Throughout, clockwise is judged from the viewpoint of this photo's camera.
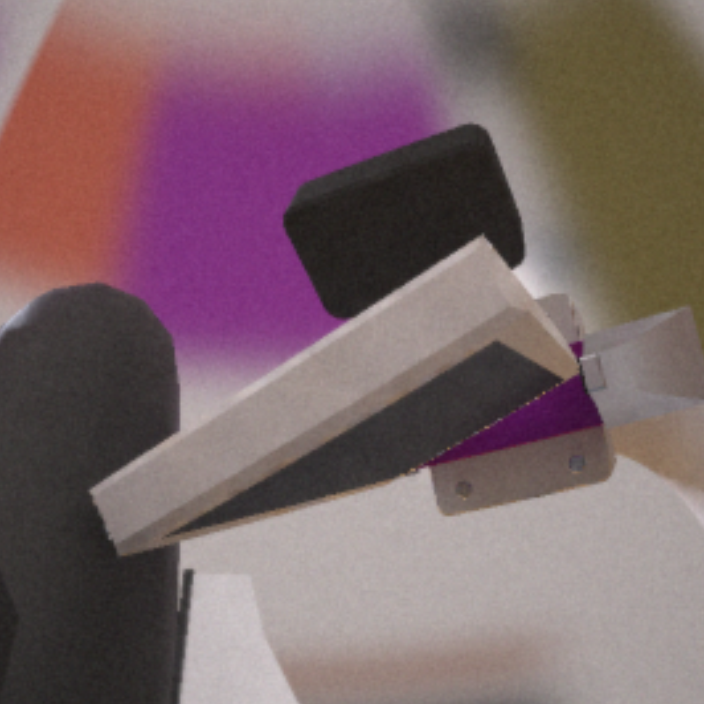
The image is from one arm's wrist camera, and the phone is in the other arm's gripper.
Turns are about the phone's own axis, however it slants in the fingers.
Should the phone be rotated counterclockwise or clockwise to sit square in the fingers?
clockwise
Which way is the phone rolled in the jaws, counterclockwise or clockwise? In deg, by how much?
counterclockwise, 16°
